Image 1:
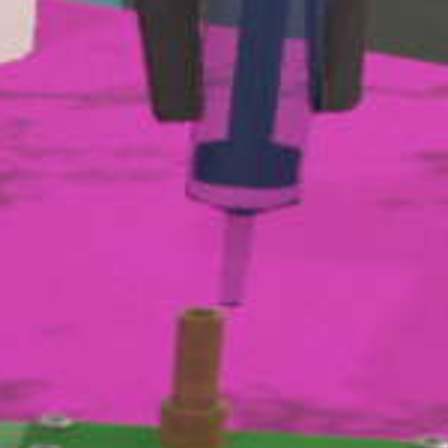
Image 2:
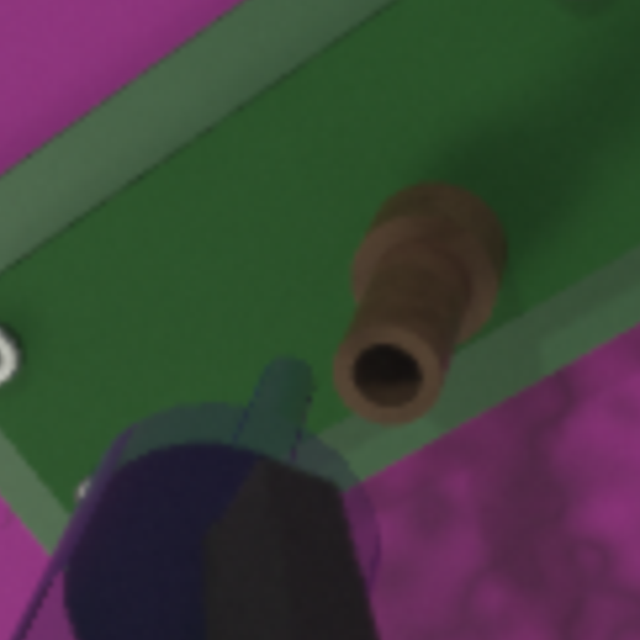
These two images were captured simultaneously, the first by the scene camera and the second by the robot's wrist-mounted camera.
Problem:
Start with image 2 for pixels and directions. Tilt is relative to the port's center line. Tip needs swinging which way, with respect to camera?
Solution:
Away from the camera.
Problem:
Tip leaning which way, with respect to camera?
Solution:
Toward the camera.
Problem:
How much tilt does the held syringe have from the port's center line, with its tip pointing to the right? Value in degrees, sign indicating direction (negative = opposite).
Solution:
-3
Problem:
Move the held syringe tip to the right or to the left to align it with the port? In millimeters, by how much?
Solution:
Right, 7 mm
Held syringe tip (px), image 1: (230, 304)
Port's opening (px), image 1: (201, 313)
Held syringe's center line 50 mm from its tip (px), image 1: (262, 31)
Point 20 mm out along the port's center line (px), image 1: (209, 209)
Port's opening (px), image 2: (387, 375)
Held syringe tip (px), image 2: (289, 379)
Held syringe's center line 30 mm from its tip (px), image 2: (197, 624)
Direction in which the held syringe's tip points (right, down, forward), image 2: [0.22, -0.43, 0.87]
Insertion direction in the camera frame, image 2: [0.25, -0.36, 0.90]
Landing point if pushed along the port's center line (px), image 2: (298, 360)
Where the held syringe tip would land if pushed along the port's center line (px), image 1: (228, 321)
